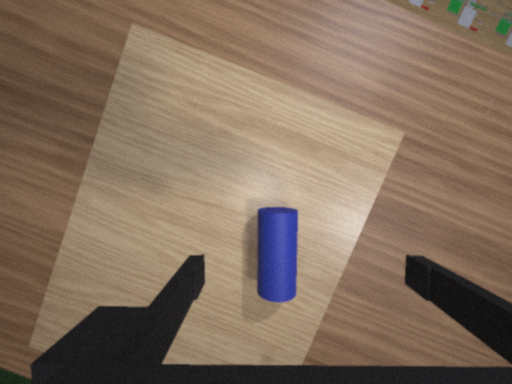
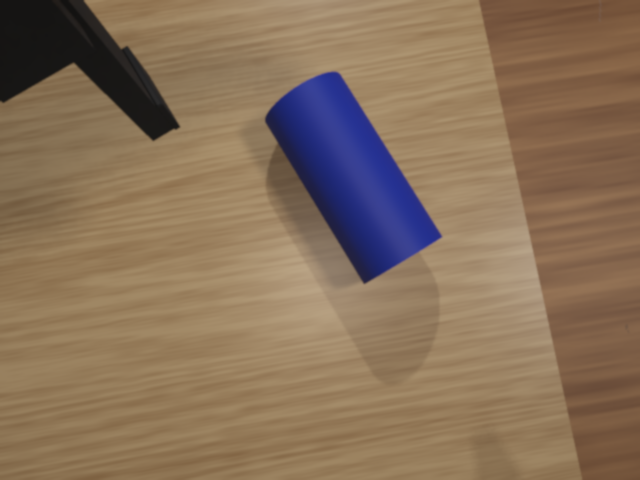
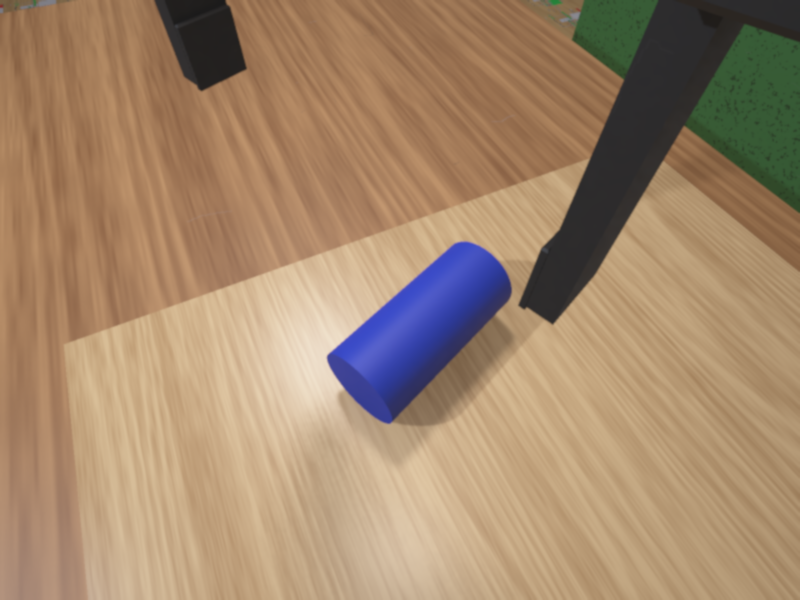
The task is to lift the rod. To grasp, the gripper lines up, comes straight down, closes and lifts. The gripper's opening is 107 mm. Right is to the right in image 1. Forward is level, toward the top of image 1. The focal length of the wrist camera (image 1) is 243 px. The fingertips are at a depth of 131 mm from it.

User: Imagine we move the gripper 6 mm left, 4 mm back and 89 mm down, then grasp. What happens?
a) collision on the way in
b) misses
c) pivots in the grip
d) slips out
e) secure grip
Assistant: d

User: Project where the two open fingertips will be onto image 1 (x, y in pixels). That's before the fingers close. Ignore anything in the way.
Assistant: (220, 233) and (338, 233)
